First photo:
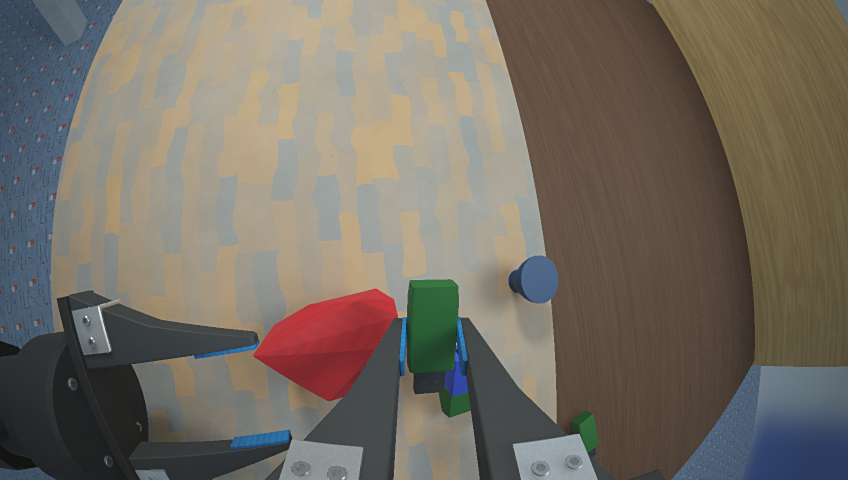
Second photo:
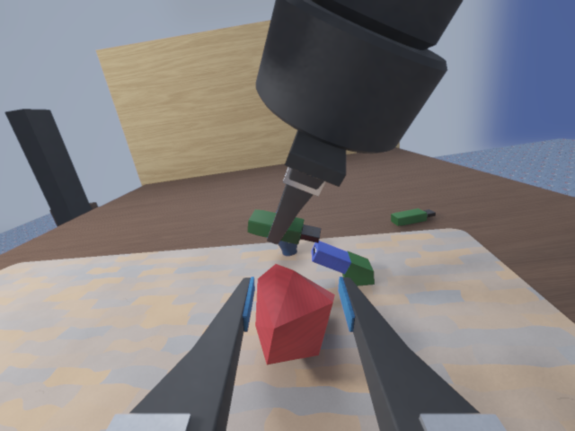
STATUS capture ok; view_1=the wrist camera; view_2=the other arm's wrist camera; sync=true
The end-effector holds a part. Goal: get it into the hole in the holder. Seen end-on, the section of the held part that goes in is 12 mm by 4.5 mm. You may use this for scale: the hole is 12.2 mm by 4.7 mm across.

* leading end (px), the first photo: (428, 390)
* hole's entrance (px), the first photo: (467, 349)
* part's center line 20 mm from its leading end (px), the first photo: (430, 348)
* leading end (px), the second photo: (319, 235)
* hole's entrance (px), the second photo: (314, 250)
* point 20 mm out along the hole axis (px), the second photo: (290, 241)
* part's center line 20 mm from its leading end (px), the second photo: (289, 229)
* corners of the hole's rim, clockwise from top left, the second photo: (315, 244), (315, 251), (313, 256), (312, 249)
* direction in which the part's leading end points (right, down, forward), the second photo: [0.97, 0.21, -0.09]
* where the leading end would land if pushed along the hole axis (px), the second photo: (332, 240)
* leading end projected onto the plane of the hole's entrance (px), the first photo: (428, 403)
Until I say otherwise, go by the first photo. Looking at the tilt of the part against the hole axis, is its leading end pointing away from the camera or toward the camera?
toward
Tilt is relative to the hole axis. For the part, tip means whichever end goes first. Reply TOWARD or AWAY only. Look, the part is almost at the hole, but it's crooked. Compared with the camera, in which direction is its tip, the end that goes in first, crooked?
TOWARD
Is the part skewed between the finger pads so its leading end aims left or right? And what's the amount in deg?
left, 2 degrees
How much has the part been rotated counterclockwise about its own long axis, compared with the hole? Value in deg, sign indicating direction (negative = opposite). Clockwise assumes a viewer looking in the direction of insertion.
-10
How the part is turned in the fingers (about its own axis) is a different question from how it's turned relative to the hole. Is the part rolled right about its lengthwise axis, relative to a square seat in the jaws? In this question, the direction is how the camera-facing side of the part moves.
yes
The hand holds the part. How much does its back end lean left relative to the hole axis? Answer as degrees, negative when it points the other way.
0
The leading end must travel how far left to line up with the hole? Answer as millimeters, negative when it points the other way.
-15.9
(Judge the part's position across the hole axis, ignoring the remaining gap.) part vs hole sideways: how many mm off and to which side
15.9 mm, left
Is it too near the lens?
Yes
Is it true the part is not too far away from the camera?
Yes
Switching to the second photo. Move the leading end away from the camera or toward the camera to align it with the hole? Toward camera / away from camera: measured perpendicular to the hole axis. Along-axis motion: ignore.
away
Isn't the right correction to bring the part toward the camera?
No
